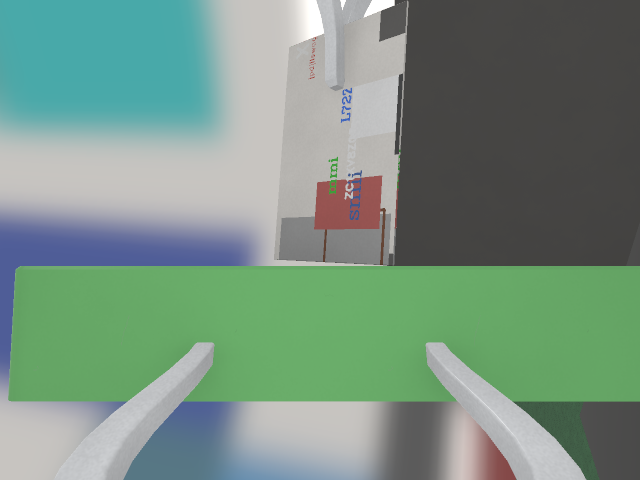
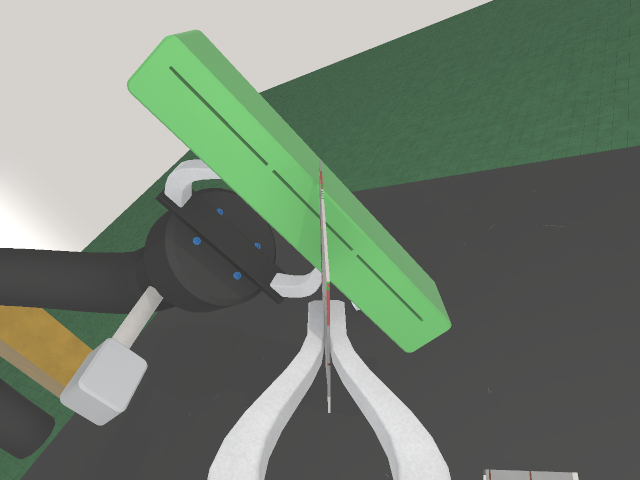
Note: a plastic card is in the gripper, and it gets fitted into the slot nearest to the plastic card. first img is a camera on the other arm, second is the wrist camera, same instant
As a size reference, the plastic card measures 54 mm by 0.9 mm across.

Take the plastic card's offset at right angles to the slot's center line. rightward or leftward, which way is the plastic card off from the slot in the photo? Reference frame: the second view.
rightward

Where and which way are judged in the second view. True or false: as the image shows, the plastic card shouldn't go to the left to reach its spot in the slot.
False

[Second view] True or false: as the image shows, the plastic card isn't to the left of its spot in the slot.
True

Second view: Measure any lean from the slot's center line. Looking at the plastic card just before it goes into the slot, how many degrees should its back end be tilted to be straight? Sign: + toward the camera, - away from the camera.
+3°

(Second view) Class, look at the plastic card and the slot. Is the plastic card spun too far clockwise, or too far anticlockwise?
clockwise

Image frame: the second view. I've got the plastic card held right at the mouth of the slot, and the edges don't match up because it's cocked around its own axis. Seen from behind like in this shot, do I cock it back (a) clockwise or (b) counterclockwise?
b

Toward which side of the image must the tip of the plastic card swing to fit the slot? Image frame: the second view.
Right

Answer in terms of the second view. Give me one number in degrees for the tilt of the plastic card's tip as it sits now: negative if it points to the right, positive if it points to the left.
+2°
